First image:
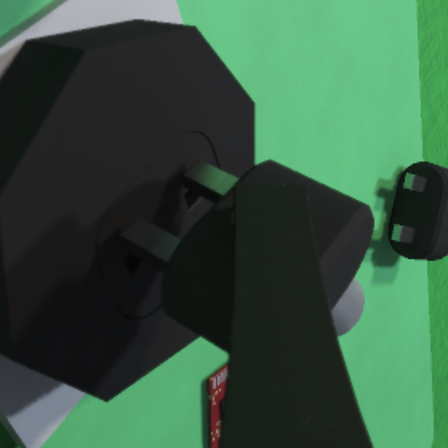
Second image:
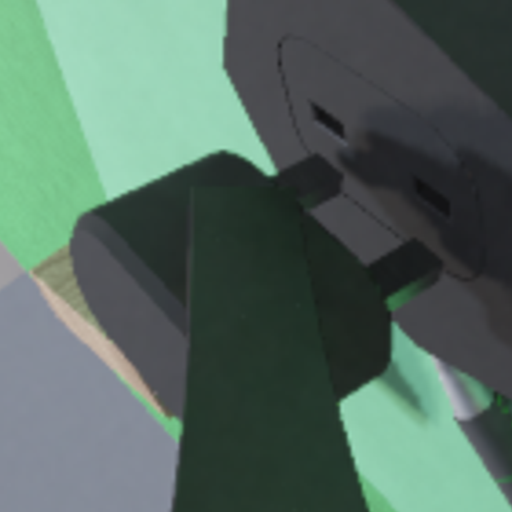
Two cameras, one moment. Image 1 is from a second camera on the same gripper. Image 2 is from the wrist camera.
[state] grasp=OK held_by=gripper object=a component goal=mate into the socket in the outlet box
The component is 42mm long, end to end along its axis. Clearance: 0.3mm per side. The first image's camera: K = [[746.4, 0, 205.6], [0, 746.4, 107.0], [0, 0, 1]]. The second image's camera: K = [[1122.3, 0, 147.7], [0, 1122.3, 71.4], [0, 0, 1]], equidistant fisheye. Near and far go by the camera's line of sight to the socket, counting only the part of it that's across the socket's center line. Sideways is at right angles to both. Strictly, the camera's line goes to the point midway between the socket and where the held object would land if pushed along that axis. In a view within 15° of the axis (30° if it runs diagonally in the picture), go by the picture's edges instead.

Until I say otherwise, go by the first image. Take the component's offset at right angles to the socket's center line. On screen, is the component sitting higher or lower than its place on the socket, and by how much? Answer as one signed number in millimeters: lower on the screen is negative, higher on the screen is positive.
+4.5 mm
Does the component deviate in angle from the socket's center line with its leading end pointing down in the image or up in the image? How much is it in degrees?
Up, 9°
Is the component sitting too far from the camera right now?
No
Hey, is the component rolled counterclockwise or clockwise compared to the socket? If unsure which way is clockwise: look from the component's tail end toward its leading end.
Clockwise
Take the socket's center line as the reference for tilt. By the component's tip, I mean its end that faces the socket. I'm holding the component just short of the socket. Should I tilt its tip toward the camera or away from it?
Away from the camera.
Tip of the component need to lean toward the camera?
No
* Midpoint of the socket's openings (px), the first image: (168, 224)
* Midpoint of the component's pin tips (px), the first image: (160, 200)
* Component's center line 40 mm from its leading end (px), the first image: (320, 286)
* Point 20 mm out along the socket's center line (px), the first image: (237, 247)
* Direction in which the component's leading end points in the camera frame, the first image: [-0.81, -0.37, 0.45]
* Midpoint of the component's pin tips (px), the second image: (378, 213)
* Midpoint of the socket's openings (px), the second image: (377, 159)
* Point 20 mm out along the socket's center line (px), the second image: (273, 240)
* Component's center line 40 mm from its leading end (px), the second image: (159, 334)
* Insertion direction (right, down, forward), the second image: [0.79, -0.54, 0.28]
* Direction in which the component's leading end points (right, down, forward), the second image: [0.83, -0.34, 0.44]
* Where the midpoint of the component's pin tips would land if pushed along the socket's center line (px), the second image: (390, 204)
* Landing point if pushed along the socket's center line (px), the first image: (152, 197)
